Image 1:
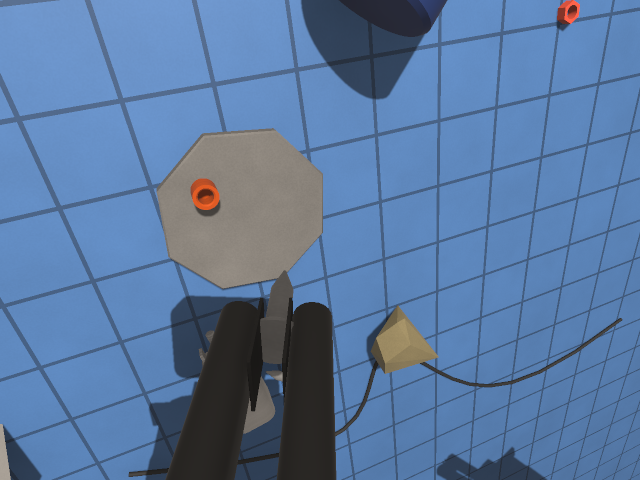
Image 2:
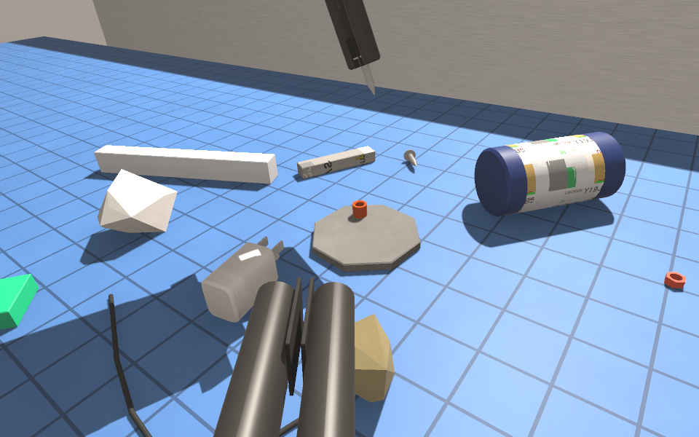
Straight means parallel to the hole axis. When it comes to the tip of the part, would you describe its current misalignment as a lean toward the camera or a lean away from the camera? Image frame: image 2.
Toward
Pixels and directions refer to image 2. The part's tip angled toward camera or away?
toward
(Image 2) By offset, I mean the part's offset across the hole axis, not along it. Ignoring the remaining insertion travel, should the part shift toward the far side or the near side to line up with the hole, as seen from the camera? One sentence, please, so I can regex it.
It should shift toward the far side.
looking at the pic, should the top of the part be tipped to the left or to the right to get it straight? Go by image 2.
right
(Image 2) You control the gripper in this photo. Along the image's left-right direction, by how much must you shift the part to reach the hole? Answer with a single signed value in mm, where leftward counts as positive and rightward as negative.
+13.1 mm
